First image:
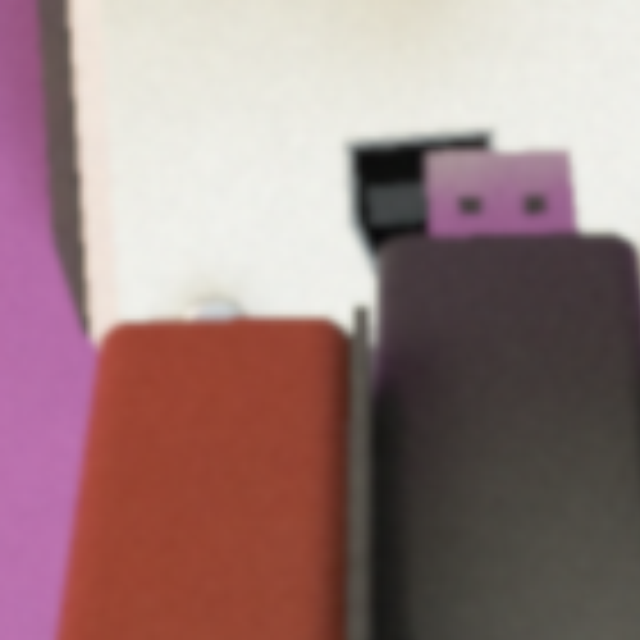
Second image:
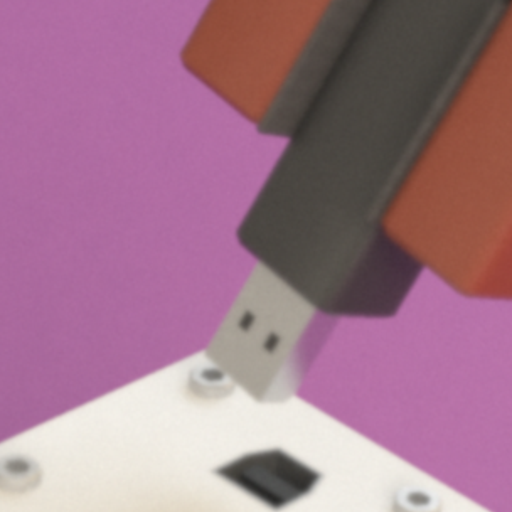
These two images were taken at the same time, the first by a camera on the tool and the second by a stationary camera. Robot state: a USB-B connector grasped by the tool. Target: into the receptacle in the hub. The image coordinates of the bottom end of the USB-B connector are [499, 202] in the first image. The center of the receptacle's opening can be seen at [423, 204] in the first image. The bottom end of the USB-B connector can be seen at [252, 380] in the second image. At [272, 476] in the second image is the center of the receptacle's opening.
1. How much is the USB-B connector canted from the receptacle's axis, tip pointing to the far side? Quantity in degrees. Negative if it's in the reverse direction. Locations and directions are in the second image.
-11
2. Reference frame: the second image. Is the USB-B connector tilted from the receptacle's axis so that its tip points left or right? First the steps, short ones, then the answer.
Tip at [252, 380]
30 mm back along its center line: [407, 120]
If it were straight, that would be at [279, 103]
The difference has a component of 131.2 px right
At about 10.89 px/mm, that's 131.2 / 10.89 = 12.0 mm
Its tail end leans asin(12.0 / 30) = 24° that way, so its tip points left
Answer: left
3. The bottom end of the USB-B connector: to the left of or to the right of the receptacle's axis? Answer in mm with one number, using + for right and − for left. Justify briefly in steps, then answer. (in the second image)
Tip at [252, 380], receptacle at [272, 476]
Gap along the axis ≈ 10.7 mm
Pushed straight in, it lands at [243, 471]
Its miss has a component of 29.6 px left
Scale that way ≈ 10.19 px/mm
Offset = 29.6 / 10.19 = 2.9 mm
Answer: -2.9
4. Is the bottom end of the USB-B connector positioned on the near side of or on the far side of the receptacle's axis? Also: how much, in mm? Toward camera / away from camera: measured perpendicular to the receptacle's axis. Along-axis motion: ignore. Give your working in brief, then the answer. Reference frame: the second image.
The second image: tip at [252, 380], receptacle at [272, 476]
The first image: tip at [499, 202], receptacle at [423, 204]
Let g be the gap along the axis, d the offset away from the second image's camera, and s the offset to the right in the second image
s ≈ -2.9 mm
In the second image it looks 9.0 mm out along the axis: 0.82 g + 0.57 d = 9.0
In the first image it looks 3.2 mm out along the axis: 0.25 g + 0.97 d - 0.06 s = 3.2
Solving: g = 10.7 mm, d = 0.4 mm
Answer: far side, 0.4 mm
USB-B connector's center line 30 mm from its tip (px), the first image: [524, 561]
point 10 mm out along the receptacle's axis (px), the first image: [457, 233]
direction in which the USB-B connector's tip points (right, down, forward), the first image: [0.00, -0.45, 0.89]
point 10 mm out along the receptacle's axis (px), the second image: [281, 391]
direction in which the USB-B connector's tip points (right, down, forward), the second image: [-0.51, 0.81, 0.28]
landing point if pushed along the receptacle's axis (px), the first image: [461, 173]
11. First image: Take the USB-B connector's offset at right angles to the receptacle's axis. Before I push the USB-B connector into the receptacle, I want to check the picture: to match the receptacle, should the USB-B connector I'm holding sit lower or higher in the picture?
lower
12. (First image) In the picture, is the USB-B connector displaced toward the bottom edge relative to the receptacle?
No
